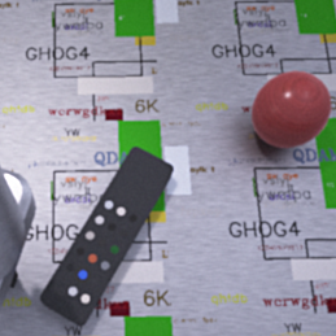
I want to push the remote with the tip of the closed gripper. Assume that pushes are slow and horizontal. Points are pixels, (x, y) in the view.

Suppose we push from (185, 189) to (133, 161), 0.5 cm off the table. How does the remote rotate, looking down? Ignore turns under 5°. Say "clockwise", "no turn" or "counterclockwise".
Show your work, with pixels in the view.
In the view, it goes mostly left.
The center of mass is at (109, 233).
The push's line passes above the center of mass.
Pushing left, above the center of mass, turns it counterclockwise.
Answer: counterclockwise
